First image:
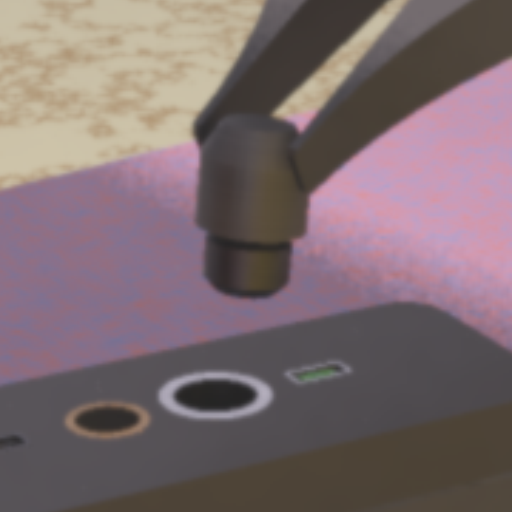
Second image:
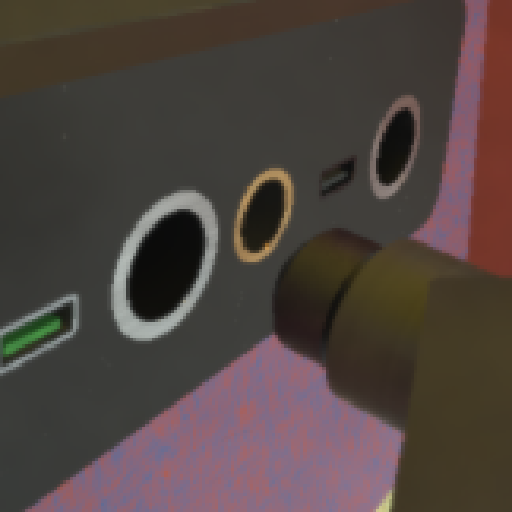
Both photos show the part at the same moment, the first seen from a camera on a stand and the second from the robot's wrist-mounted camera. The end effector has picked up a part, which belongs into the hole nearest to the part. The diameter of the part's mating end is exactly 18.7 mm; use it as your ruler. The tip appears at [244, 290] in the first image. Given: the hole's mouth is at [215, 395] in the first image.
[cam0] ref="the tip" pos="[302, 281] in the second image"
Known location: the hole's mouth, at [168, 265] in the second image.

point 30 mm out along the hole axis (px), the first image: [213, 267]
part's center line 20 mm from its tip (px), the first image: [253, 199]
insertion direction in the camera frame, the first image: [-0.02, 0.89, 0.46]
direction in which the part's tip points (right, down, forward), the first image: [-0.11, 0.92, 0.38]
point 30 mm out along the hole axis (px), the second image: [328, 324]
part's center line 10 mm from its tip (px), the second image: [357, 307]
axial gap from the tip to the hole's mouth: 0.027 m
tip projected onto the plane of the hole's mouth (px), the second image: [155, 228]
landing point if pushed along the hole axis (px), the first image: [245, 404]
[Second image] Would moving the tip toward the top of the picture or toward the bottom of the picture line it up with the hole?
down
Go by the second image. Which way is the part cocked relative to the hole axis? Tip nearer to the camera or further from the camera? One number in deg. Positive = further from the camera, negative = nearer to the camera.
5.2
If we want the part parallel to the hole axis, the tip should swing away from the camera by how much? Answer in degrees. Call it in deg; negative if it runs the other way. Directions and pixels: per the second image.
-5.2
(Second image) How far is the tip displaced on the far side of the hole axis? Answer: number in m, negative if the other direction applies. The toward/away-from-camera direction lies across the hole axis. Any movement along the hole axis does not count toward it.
-0.007
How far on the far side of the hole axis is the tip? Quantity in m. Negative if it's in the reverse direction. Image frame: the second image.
-0.007
